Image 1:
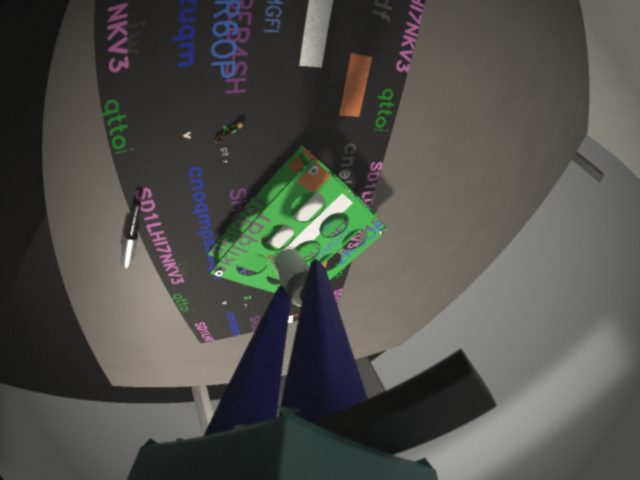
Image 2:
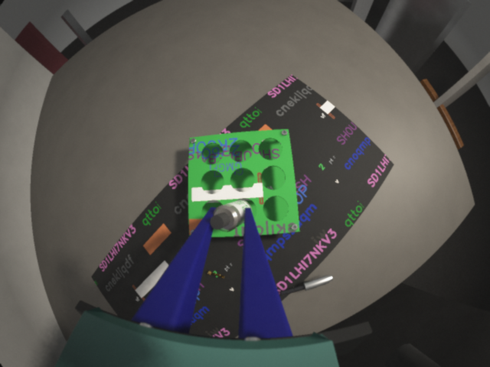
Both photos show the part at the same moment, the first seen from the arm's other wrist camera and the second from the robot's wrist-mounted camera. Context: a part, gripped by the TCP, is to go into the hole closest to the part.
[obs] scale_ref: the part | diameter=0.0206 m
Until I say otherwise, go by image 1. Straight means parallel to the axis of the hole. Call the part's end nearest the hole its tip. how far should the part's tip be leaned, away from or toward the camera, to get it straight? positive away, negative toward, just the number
-17°

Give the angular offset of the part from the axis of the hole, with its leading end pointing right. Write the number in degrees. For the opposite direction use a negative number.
-6

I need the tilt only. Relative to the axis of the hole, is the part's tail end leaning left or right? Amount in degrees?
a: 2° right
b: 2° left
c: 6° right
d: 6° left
c
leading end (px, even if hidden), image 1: (284, 257)
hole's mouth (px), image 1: (278, 238)
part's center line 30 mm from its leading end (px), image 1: (299, 281)
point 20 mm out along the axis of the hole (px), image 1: (285, 256)
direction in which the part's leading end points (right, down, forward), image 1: [-0.43, -0.43, 0.79]
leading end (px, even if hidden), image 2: (242, 210)
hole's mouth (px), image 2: (244, 210)
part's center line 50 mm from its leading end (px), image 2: (220, 220)
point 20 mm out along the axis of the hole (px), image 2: (242, 209)
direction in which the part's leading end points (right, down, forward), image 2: [0.27, -0.02, 0.96]
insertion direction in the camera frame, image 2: [0.05, 0.19, 0.98]
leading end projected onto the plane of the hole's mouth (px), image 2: (244, 211)
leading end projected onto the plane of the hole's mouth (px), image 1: (276, 237)
